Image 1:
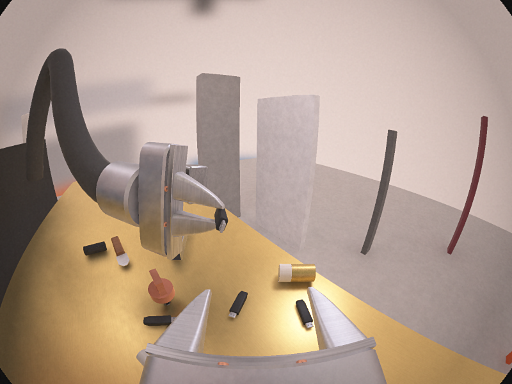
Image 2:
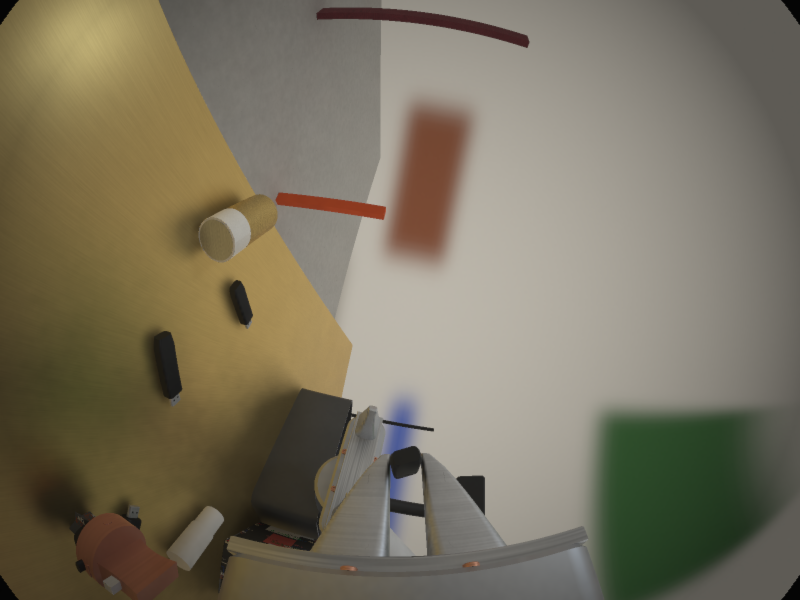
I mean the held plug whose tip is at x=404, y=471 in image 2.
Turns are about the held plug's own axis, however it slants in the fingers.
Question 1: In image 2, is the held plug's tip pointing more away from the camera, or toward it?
Away
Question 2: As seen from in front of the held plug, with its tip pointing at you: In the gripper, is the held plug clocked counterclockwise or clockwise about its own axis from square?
Clockwise
